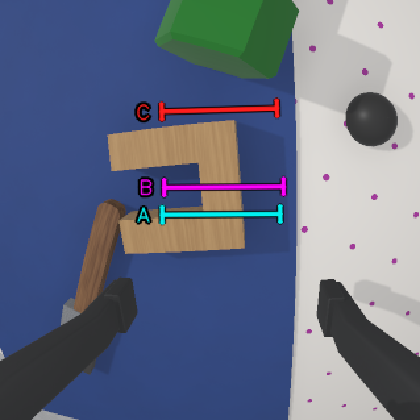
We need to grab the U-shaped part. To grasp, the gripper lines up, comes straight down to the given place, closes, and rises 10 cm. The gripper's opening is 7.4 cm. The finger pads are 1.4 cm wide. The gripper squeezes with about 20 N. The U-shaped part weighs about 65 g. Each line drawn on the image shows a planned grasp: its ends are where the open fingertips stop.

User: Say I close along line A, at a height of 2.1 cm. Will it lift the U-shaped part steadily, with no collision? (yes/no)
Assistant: no
